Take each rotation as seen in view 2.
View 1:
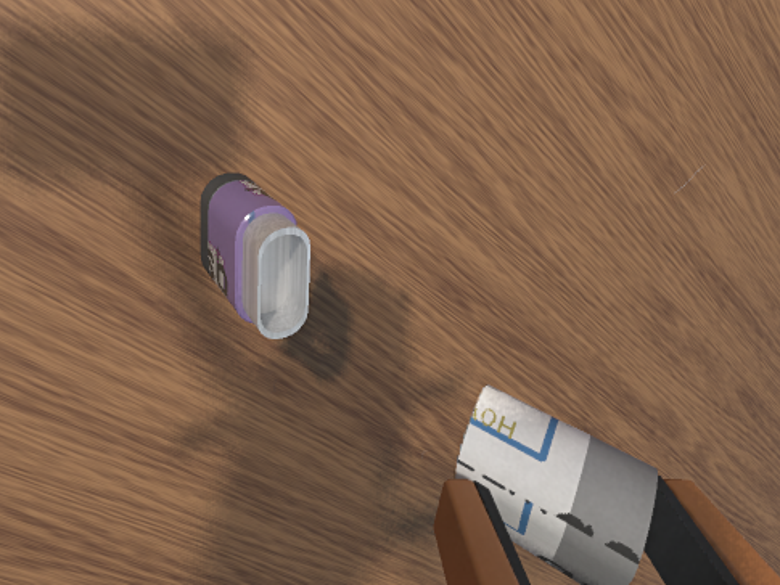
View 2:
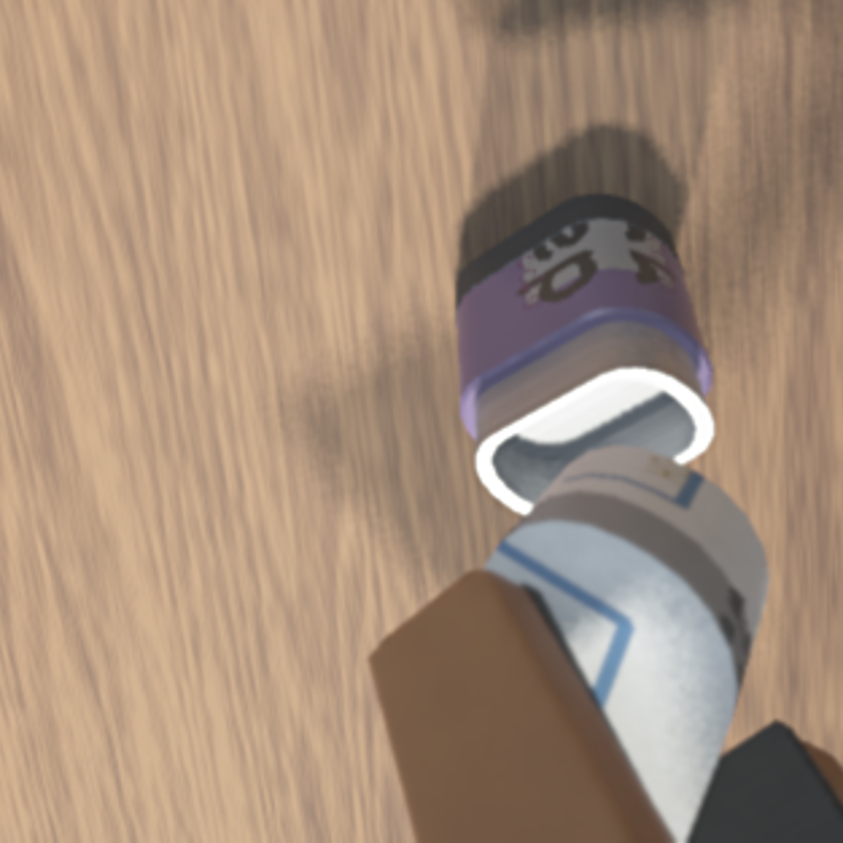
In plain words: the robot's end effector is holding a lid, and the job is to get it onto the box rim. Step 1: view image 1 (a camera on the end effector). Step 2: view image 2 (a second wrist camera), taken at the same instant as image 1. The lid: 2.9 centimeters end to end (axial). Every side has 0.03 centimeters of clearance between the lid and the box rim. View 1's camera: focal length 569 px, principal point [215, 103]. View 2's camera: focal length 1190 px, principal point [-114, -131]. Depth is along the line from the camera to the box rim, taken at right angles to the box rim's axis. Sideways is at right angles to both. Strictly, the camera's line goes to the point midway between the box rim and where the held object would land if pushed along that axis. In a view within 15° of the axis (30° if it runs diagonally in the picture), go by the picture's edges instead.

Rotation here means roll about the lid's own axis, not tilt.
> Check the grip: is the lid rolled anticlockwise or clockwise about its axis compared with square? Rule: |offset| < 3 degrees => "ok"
Anticlockwise
